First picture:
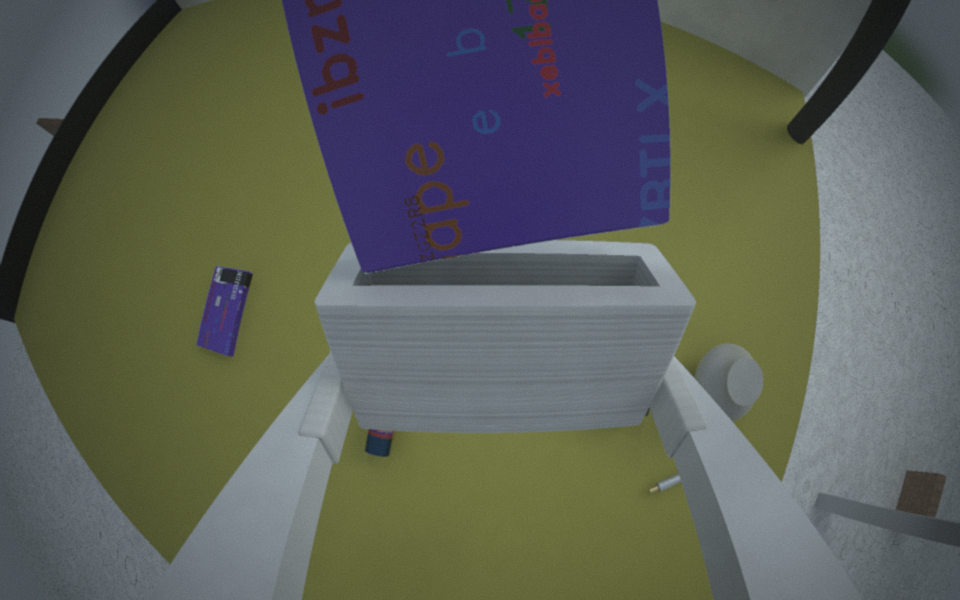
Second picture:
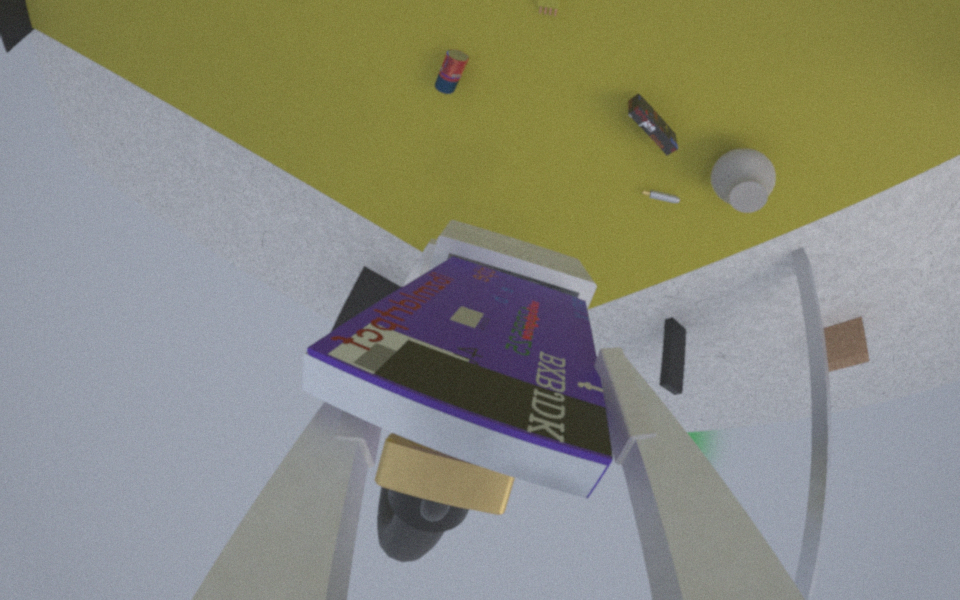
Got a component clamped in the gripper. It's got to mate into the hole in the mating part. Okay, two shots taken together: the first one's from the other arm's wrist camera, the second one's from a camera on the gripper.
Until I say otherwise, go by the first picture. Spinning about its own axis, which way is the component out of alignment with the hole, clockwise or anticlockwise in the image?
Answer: It's out anticlockwise.
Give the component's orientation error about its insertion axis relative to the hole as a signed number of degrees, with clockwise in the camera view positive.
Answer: -2°
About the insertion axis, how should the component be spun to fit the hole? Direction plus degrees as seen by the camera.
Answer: CW 2°
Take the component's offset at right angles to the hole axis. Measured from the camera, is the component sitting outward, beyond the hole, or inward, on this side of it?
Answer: Outward
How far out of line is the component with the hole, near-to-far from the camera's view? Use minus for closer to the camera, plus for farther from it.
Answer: +1 mm
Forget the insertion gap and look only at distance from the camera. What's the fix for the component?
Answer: Move it toward the camera.
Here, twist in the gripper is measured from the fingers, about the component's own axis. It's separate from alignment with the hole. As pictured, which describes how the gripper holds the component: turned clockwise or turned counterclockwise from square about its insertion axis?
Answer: It's held turned clockwise from square.
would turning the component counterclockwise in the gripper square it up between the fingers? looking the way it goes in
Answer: yes
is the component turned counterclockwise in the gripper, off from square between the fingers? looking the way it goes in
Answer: no
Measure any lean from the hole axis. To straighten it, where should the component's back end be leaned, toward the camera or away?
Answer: It should be leaned toward the camera.
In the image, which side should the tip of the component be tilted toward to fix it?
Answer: Left
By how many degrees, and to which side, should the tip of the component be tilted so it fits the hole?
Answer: 11° to the left
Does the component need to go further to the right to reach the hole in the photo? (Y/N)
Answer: N
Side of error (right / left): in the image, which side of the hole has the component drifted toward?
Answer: Right
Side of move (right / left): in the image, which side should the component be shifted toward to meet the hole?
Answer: Left
